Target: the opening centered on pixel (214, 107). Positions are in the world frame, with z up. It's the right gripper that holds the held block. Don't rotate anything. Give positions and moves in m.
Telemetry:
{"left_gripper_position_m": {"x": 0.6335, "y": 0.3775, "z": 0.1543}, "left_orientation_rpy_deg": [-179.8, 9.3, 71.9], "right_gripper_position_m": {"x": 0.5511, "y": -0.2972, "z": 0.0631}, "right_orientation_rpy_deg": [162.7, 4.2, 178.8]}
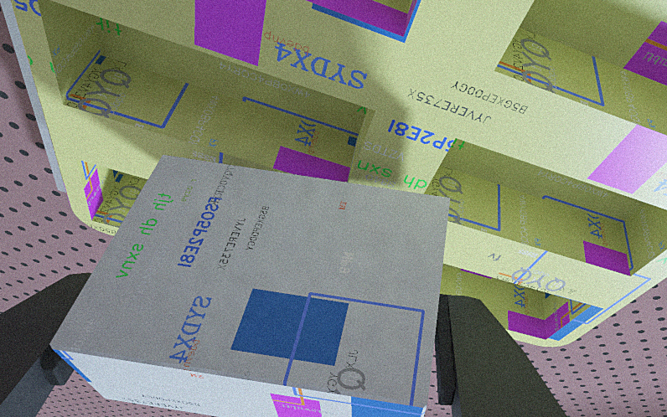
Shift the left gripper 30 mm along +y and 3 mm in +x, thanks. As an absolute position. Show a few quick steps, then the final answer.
Now at {"x": 0.6335, "y": 0.3775, "z": 0.1543}
Move by {"x": 0.0030, "y": 0.0300, "z": 0.0000}
x: 0.6335 + 0.0030 = 0.6365
y: 0.3775 + 0.0300 = 0.4075
z: 0.1543 + 0.0000 = 0.1543
=> {"x": 0.6365, "y": 0.4075, "z": 0.1543}
